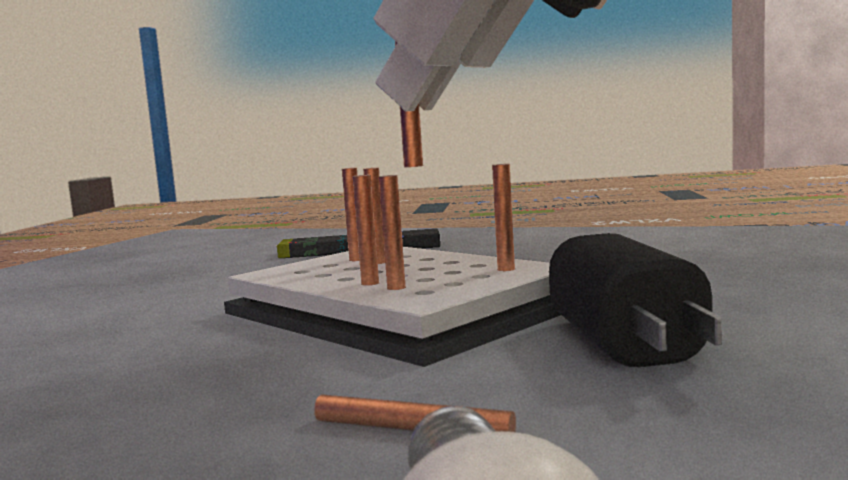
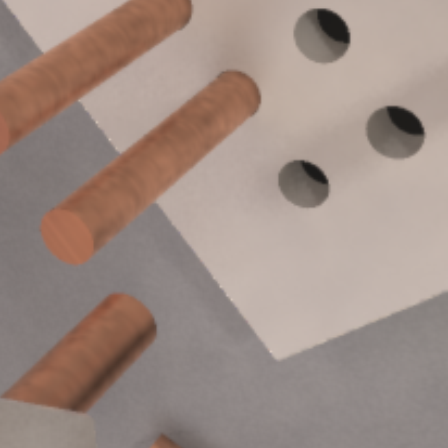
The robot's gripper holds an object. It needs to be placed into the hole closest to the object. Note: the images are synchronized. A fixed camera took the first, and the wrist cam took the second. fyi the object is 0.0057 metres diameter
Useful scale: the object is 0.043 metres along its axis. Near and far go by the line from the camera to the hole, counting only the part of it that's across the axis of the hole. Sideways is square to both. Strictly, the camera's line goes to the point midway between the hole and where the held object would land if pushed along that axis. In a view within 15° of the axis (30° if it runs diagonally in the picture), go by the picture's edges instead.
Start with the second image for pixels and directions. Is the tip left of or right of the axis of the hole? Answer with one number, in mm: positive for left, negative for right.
2.9

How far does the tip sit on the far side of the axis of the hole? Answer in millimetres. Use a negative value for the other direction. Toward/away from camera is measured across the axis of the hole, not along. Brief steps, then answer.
The second image: tip at (127, 321), hole at (303, 184)
The first image: tip at (413, 166), hole at (424, 292)
Let g be the gap along the axis, d the offset away from the second image's camera, and s the offset to the right in the second image
s ≈ -2.9 mm
In the second image it looks 18.5 mm out along the axis: 0.57 g + 0.82 d + 0.02 s = 18.5
In the first image it looks 36.8 mm out along the axis: 0.97 g - 0.19 d - 0.12 s = 36.8
Solving: g = 37.0 mm, d = -3.1 mm
Answer: -3.1
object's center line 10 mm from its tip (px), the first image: (411, 131)
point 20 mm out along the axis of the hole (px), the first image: (420, 225)
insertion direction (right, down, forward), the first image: [0.07, 0.99, 0.16]
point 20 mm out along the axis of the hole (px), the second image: (221, 270)
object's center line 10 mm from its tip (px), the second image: (65, 383)
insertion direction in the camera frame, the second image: [0.60, -0.46, 0.65]
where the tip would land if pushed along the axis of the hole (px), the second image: (299, 149)
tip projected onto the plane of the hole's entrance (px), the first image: (422, 289)

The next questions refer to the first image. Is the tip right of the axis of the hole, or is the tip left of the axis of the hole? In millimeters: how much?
left, 0.7 mm
